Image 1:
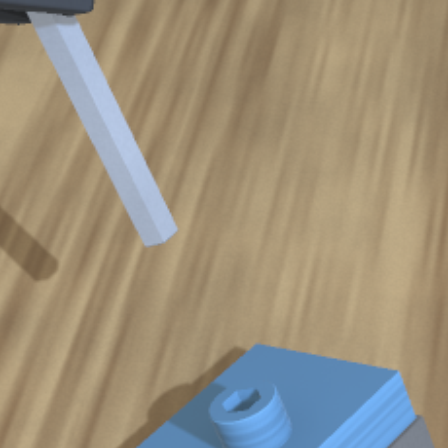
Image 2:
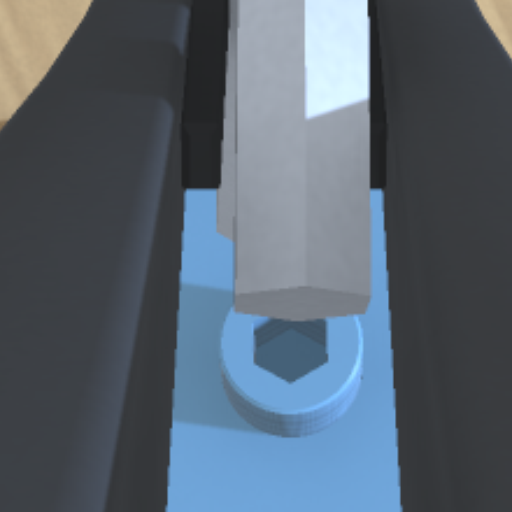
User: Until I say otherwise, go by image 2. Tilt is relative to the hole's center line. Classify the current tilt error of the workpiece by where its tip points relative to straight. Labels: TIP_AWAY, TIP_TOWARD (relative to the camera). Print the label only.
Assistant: TIP_AWAY
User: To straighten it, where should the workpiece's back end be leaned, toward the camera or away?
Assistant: It should be leaned away from the camera.
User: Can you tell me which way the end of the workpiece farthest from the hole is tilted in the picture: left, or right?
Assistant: Right
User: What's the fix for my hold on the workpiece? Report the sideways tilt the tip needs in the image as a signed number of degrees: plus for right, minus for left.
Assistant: 3°
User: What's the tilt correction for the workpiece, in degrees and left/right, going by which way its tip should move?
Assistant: 3° right
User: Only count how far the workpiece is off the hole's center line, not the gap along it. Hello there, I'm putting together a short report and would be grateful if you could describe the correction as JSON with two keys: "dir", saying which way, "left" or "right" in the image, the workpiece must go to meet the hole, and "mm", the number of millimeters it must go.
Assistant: {"dir": "right", "mm": 2}
